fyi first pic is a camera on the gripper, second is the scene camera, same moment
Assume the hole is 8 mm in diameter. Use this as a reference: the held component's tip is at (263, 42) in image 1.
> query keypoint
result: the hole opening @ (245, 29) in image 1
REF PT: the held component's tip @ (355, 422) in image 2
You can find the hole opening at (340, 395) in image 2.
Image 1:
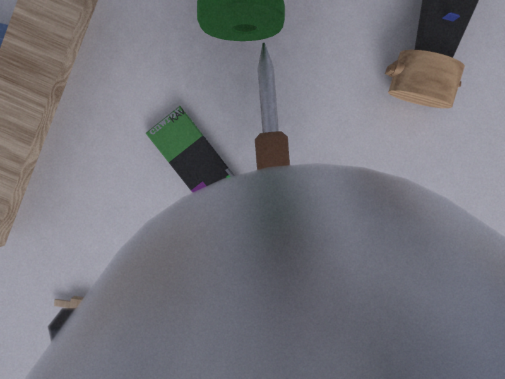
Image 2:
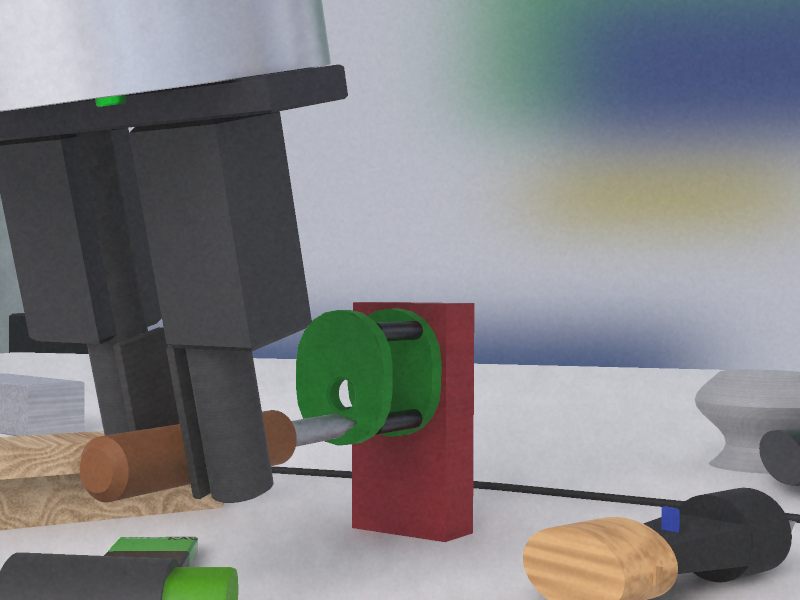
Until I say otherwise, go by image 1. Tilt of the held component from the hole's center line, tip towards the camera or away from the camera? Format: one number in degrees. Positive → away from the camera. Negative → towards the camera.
0

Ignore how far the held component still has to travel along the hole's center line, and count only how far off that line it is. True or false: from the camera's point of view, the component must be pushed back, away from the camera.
False

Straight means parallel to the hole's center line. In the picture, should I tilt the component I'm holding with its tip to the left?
No
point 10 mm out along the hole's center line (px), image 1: (245, 59)
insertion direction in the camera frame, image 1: [0.00, -1.00, -0.09]
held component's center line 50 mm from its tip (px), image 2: (228, 446)
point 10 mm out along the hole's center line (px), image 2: (315, 397)
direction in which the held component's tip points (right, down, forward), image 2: [0.50, -0.01, 0.86]
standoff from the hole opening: 3 mm
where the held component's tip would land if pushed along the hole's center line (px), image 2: (361, 421)
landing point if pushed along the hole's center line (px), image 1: (263, 35)

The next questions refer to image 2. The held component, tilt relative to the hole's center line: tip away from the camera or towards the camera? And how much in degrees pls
away, 5 deg

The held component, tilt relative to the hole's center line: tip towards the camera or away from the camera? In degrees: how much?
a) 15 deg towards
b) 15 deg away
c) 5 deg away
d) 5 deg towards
c

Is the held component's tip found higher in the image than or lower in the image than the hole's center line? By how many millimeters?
lower, 7 mm

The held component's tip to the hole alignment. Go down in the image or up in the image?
up
